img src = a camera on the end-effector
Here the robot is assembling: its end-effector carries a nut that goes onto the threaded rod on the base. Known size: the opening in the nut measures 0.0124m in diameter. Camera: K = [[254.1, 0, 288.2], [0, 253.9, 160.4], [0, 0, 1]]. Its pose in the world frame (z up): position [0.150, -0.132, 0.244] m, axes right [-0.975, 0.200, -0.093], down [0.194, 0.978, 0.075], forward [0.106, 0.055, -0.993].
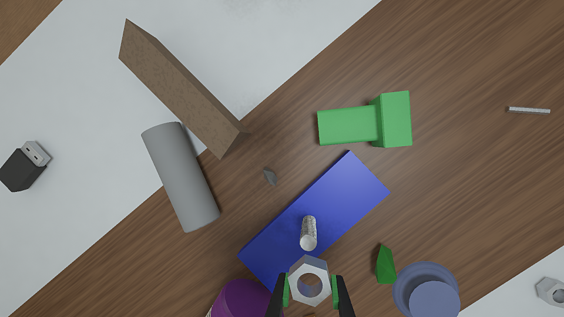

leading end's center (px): x=310, y=274
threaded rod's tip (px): x=308, y=243
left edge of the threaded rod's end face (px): x=299, y=242
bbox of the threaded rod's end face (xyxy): [299, 234, 316, 251]
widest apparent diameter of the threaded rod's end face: 17 px
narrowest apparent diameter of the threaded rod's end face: 16 px
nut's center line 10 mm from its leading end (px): x=309, y=285
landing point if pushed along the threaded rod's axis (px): x=310, y=243
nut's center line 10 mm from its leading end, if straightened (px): x=310, y=285

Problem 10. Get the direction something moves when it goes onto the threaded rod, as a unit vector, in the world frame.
[0.00, 0.00, -1.00]

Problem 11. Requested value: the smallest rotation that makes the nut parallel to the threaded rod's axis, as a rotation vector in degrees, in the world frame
[0, -1, 0]

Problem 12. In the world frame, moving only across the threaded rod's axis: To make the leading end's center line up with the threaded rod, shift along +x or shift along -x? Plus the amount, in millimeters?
+x, 1.8 mm

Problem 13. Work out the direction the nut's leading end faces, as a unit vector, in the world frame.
[-0.02, 0.00, -1.00]
